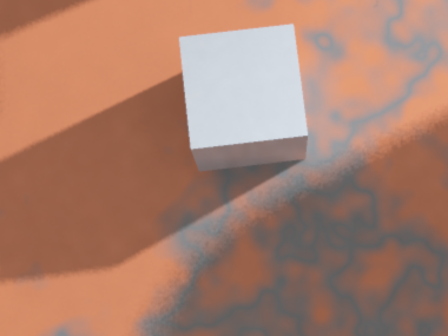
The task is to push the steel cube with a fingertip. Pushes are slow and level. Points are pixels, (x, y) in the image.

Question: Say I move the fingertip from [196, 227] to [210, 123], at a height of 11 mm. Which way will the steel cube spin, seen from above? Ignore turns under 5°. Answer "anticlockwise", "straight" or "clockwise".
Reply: clockwise
